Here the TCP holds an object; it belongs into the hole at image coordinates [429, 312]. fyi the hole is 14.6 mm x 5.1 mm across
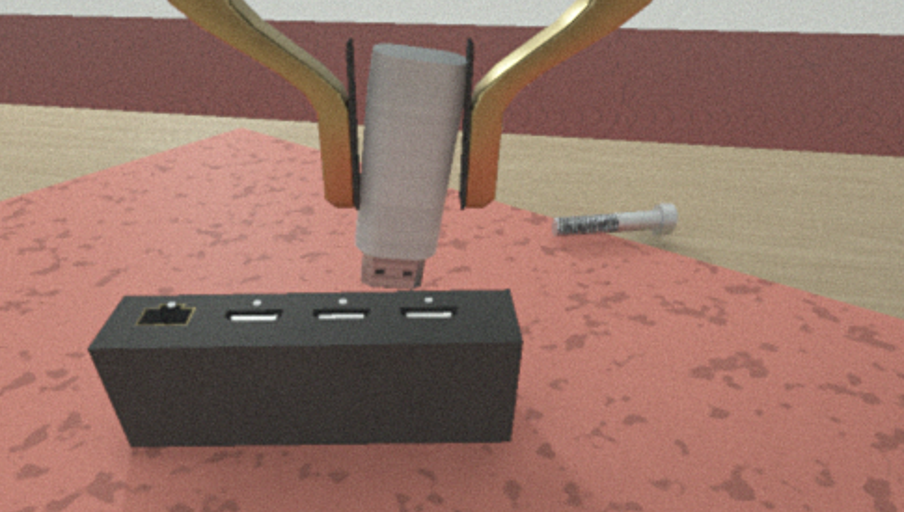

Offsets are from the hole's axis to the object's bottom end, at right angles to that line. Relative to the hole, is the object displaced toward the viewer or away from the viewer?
Toward the viewer
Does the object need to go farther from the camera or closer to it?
Farther from the camera, by 7.2 mm.
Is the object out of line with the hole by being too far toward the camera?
Yes
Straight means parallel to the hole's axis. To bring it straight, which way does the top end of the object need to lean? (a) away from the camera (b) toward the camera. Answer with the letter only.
a
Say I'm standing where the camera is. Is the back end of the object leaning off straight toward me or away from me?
Toward
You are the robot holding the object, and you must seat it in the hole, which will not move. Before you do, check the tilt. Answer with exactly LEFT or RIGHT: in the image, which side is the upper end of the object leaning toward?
RIGHT
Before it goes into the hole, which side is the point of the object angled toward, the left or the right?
It's angled toward the left.
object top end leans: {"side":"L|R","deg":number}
{"side":"R","deg":8.8}
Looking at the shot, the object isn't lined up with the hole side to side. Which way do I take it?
Right
